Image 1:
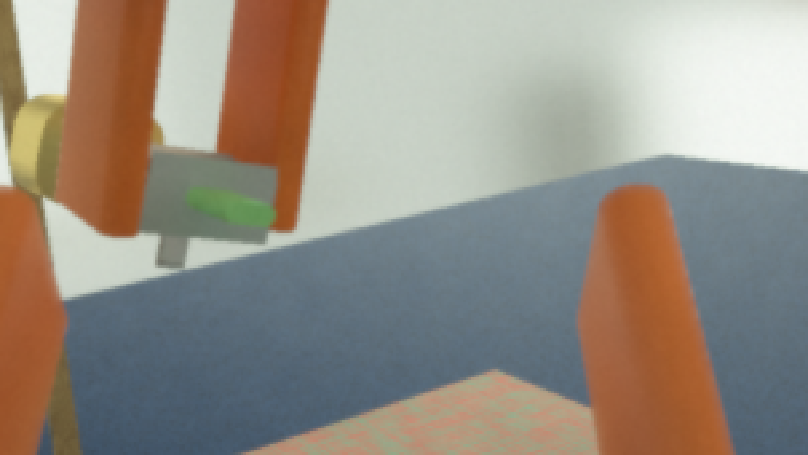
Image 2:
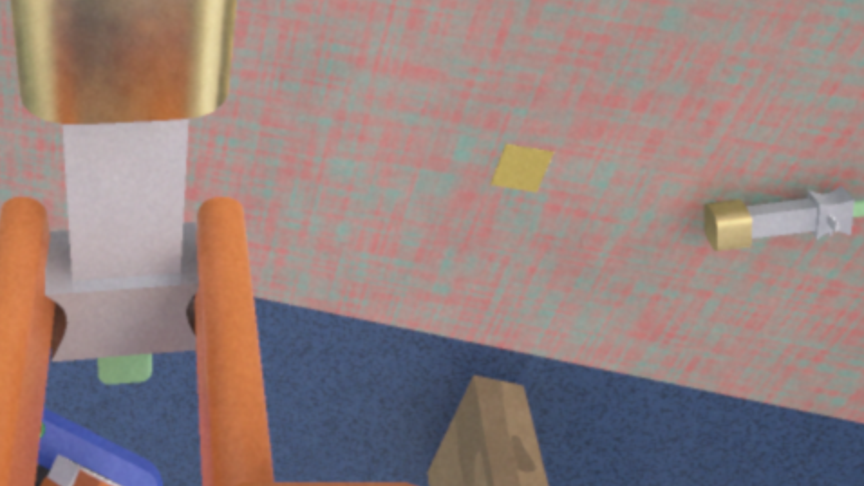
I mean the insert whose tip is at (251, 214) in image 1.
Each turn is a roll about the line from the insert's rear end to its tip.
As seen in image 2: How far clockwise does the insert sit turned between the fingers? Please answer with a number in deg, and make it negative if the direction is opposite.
-7
